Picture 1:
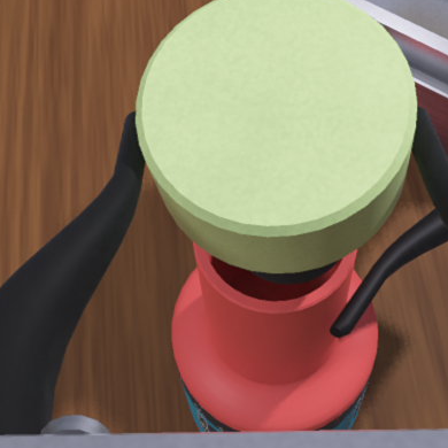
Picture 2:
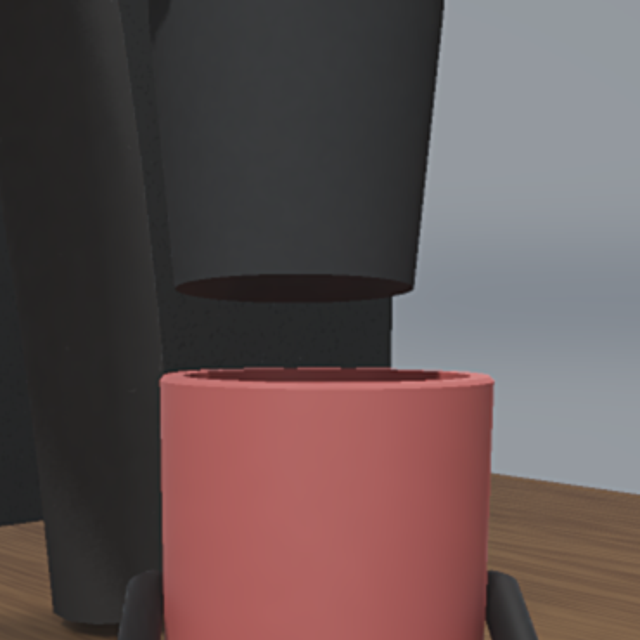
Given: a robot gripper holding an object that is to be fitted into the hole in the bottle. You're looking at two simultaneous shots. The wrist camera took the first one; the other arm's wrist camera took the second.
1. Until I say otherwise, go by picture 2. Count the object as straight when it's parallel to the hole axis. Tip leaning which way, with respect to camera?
Toward the camera.
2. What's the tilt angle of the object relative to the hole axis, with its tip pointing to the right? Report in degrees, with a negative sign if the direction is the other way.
0
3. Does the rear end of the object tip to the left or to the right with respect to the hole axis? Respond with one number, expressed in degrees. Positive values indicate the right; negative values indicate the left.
0
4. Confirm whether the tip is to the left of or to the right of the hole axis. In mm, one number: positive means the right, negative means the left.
-2.9
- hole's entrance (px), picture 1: (274, 232)
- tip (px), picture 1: (288, 224)
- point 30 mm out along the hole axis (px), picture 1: (275, 151)
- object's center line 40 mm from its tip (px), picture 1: (276, 122)
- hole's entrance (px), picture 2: (326, 375)
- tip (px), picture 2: (294, 289)
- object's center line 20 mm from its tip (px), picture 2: (295, 54)
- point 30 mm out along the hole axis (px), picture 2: (330, 16)
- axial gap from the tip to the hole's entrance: 7.5 mm
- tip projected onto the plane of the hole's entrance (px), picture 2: (293, 375)
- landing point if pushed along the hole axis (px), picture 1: (288, 241)
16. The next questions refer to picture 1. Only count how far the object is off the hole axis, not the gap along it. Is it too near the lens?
Yes
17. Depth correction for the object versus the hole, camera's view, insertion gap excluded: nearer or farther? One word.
farther
